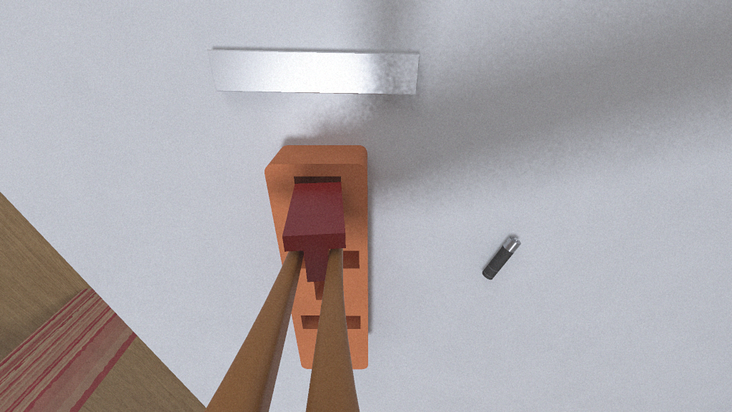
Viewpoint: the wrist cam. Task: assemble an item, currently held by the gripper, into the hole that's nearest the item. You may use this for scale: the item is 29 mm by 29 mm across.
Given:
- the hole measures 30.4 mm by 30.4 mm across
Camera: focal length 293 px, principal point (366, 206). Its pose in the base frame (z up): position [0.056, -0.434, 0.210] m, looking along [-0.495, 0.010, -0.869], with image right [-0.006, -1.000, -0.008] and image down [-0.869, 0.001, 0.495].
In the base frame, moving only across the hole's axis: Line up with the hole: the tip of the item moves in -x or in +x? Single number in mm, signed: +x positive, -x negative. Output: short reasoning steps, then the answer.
Move right ≈ -1.4 mm, along [-0.33, -0.94, 0.00]
Move away from the camera ≈ -1.5 mm, along [-0.94, 0.33, 0.00]
x: -1.4 × -0.33 + -1.5 × -0.94 = 1.9 mm
Answer: 1.9

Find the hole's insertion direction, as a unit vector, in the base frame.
[0.00, 0.00, -1.00]

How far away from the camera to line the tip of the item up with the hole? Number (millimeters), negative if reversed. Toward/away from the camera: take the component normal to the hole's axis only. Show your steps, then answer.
Tip at (319, 203), hole at (319, 197)
Gap along the axis ≈ 4.6 mm
Pushed straight in, it lands at (320, 199)
Its miss has a component of 1.9 px away from the camera
Scale that way ≈ 1.3 px/mm
Offset = 1.9 / 1.3 = 1.5 mm
Answer: -1.5

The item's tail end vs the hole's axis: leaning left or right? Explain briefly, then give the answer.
Tip at (319, 203)
50 mm back along its center line: (316, 249)
If it were straight, that would be at (305, 250)
The difference has a component of 10.7 px right
At about 1.98 px/mm, that's 10.7 / 1.98 = 5.4 mm
Its tail end leans asin(5.4 / 50) = 6° that way, so its tip points left
Answer: Right

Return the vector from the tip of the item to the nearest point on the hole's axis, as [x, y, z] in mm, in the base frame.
[1.8, 0.8, 0.0]

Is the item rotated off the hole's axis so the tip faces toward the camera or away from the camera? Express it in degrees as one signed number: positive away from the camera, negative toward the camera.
3

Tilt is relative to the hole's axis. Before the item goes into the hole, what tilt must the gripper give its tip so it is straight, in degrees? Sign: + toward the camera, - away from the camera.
+3°

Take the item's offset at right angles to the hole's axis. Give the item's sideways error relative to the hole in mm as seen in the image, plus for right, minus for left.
+1.4 mm
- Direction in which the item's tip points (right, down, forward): [-0.11, -0.48, 0.87]
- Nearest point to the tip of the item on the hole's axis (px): (318, 200)
